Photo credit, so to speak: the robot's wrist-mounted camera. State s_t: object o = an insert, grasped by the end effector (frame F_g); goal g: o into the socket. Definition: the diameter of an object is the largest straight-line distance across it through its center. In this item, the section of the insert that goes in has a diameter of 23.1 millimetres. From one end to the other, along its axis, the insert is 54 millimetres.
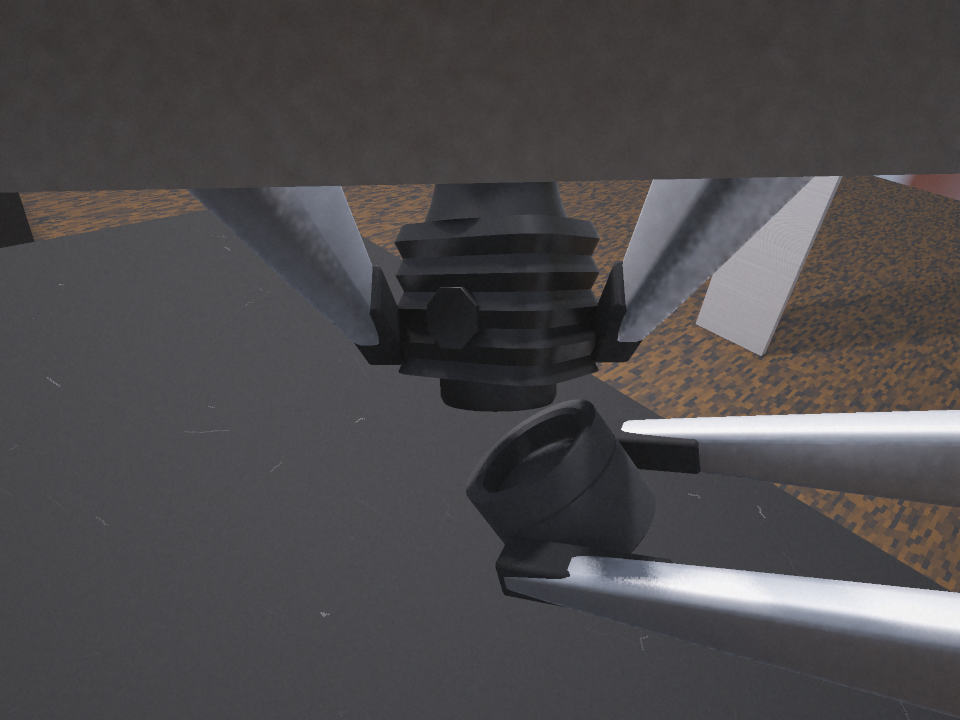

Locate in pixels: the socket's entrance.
[528, 448]
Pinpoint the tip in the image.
[498, 400]
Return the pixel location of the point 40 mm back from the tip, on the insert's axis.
[495, 195]
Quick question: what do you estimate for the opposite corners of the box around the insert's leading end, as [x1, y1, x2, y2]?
[443, 390, 552, 411]
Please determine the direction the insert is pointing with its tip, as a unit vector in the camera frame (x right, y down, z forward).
[0.02, 0.99, 0.13]
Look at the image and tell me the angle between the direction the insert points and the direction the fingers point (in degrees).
65.8 degrees
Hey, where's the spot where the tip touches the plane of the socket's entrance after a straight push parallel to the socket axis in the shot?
[533, 448]
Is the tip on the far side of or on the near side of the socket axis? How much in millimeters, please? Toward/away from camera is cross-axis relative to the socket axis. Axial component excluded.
near side, 2.0 mm
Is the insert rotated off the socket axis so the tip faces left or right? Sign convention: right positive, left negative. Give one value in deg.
-35.0
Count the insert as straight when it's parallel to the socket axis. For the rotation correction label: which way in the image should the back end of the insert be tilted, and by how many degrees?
Left, 35.0°
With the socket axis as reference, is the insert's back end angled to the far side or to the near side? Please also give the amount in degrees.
far side, 2.2 degrees
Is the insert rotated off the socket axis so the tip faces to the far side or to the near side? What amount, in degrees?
near side, 2.2 degrees
